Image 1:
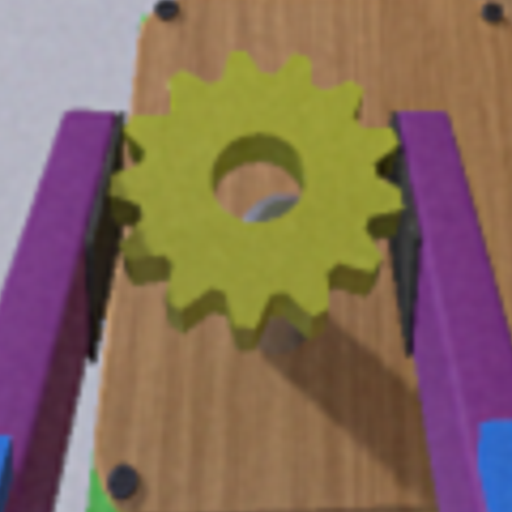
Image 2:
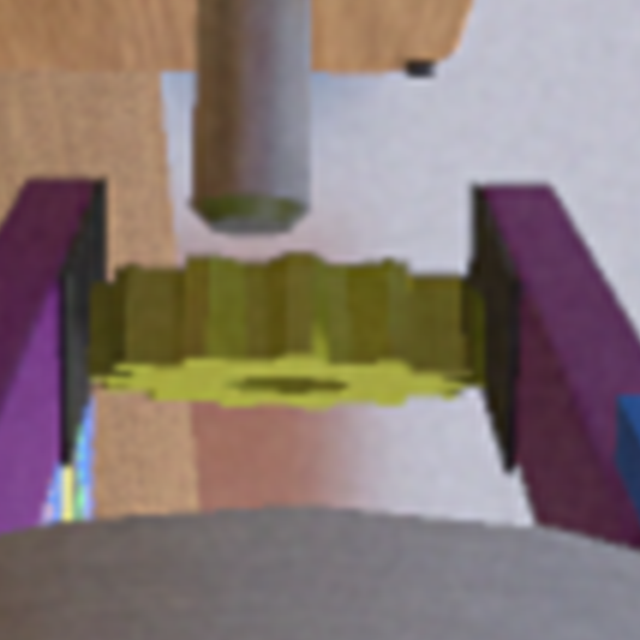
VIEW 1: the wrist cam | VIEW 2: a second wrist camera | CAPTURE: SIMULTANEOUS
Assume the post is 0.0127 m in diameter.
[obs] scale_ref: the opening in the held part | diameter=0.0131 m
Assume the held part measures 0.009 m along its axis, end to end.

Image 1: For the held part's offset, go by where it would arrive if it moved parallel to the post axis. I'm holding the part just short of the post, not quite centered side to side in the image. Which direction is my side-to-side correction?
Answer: Rightward.
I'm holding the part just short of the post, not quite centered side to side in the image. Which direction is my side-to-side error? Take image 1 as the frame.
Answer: Leftward.
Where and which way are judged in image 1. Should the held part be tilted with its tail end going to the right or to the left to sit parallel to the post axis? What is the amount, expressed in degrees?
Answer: 0°
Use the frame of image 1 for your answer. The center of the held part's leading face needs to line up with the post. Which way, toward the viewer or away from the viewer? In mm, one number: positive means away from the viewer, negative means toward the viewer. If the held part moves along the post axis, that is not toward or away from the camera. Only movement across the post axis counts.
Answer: -1
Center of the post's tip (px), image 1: [283, 228]
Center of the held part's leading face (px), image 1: [257, 205]
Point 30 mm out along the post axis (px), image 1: [290, 134]
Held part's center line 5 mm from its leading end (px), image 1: [258, 190]
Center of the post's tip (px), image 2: [249, 228]
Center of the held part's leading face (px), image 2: [286, 292]
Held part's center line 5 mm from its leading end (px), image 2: [285, 341]
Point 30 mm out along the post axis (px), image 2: [244, 531]
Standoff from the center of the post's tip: 6 mm
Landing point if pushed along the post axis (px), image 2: [286, 230]
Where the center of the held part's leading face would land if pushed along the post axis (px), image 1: [257, 223]
